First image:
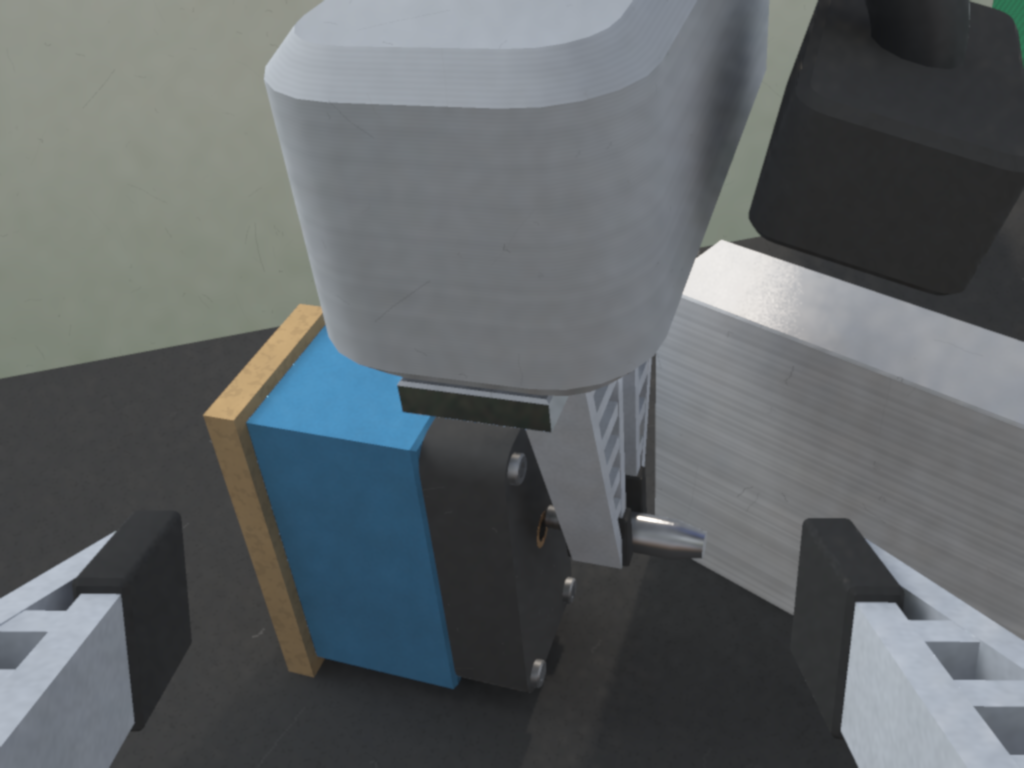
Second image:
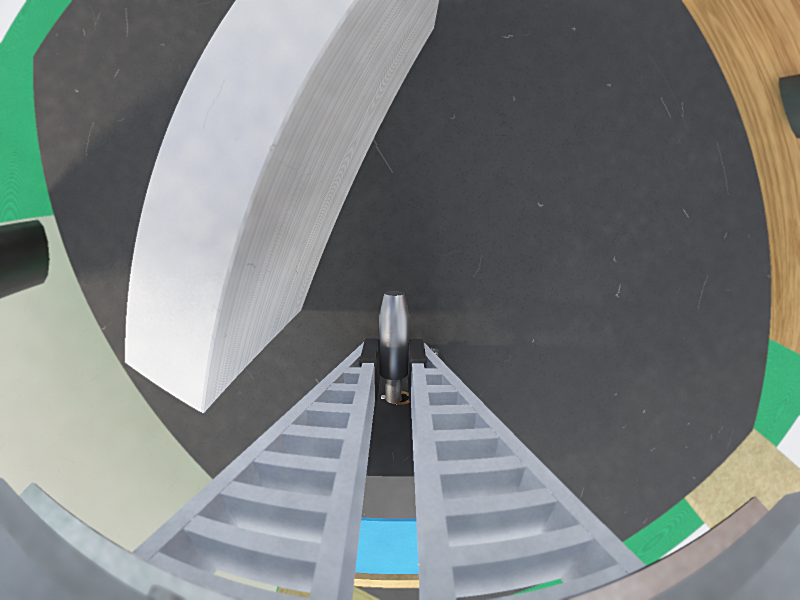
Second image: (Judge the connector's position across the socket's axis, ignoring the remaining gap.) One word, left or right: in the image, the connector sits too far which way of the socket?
left

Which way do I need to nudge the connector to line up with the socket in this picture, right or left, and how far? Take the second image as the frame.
Right, 2.3 mm

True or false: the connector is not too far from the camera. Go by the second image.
True

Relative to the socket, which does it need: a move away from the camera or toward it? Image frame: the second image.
away

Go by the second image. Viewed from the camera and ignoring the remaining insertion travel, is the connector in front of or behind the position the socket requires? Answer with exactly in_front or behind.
in_front
